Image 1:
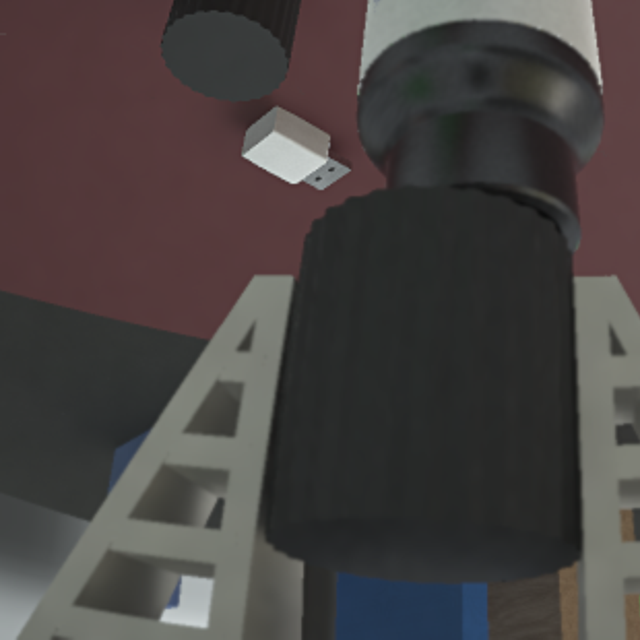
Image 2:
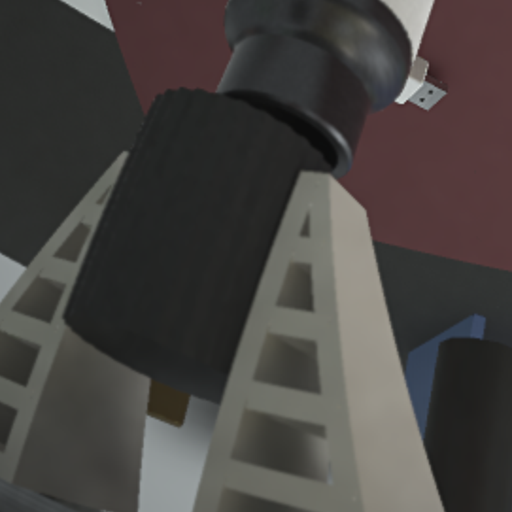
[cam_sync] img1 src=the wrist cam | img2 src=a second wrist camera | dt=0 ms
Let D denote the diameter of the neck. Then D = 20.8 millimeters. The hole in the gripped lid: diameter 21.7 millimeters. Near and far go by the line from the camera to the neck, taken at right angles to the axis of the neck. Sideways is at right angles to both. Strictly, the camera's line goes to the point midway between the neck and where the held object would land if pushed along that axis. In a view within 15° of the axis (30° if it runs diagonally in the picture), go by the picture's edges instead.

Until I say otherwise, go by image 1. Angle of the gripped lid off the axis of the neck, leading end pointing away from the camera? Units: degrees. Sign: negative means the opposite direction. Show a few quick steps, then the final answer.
Leading end at [437, 261]
30 mm back along its center line: [423, 550]
If it were straight, that would be at [434, 549]
The difference has a component of 1.1 px further from the camera
At about 2.59 px/mm, that's 1.1 / 2.59 = 0.4 mm
Its tail end leans asin(0.4 / 30) = 1° that way, so its leading end points nearer to the camera
So: -1
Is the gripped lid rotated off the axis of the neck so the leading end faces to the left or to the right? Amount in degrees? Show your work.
Leading end at [437, 261]
30 mm back along its center line: [423, 550]
If it were straight, that would be at [434, 549]
The difference has a component of 11.4 px to the left
At about 11.61 px/mm, that's 11.4 / 11.61 = 1.0 mm
Its tail end leans asin(1.0 / 30) = 2° that way, so its leading end points to the right
So: Right, 2°
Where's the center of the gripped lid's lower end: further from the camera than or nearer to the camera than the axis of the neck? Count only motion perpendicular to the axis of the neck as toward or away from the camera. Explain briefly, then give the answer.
Image 1: leading end at [437, 261], neck at [481, 243]
Image 2: leading end at [242, 152], neck at [278, 141]
Let g be the gap along the axis, d the offset away from image 1's camera, and s the offset to the right in image 1
s ≈ -4.5 mm
In image 1 it looks 1.8 mm out along the axis: 0.85 g + 0.53 d + 0.01 s = 1.8
In image 2 it looks -4.2 mm across the axis (right is positive): 0.57 d + 0.82 s = -4.2
Solving: g = 2.7 mm, d = -0.9 mm
So: Nearer
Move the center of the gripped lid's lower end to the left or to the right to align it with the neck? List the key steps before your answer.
Leading end at [437, 261], neck at [481, 243]
Gap along the axis ≈ 2.7 mm
Pushed straight on, it lands at [438, 239]
Its miss has a component of 43.7 px to the left
Scale that way ≈ 9.63 px/mm
Offset = 43.7 / 9.63 = 4.5 mm
So: Right
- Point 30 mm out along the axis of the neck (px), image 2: [211, 353]
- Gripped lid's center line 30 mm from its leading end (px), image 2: [167, 364]
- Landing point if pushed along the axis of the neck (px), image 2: [248, 135]
